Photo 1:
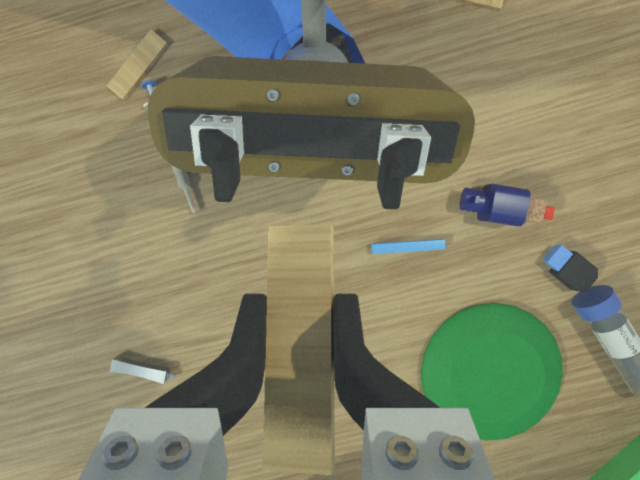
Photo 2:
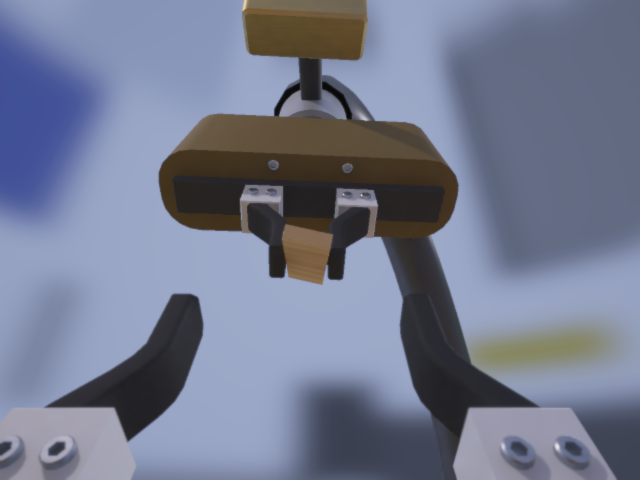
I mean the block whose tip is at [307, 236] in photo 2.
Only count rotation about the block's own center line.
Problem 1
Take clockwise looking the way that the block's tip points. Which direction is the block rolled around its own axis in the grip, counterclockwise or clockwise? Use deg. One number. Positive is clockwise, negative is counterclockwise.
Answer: -11
